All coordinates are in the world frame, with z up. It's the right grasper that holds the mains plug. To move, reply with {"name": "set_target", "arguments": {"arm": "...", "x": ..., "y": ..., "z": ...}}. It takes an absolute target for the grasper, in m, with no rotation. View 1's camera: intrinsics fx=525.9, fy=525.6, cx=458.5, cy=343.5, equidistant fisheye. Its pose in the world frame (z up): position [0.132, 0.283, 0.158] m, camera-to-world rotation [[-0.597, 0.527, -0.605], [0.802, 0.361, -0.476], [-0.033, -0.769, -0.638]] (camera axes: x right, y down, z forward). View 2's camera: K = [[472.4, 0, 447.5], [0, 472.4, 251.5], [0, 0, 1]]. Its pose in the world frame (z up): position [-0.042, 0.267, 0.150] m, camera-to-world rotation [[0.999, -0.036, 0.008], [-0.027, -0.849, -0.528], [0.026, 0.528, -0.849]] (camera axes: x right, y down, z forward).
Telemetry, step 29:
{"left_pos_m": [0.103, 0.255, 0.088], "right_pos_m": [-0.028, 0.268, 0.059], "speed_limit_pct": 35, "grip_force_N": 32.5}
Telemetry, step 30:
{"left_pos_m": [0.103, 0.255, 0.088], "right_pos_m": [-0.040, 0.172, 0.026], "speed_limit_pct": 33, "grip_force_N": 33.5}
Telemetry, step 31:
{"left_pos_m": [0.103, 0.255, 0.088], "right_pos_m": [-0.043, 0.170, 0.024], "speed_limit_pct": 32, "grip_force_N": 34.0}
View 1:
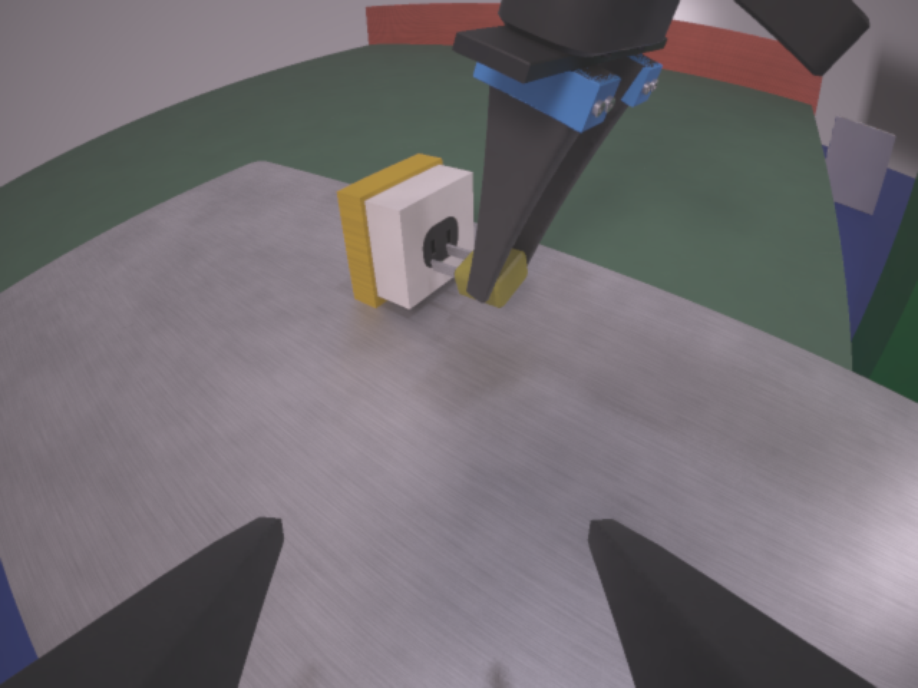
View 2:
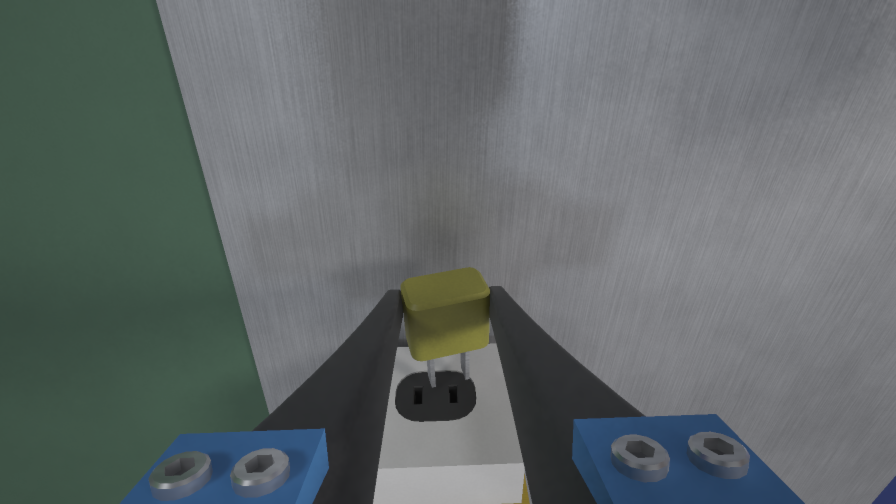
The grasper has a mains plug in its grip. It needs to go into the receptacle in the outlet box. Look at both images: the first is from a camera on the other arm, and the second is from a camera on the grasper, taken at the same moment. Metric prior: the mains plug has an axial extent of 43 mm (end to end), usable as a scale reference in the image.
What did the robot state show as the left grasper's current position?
[0.103, 0.255, 0.088]
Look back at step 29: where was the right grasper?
[-0.028, 0.268, 0.059]
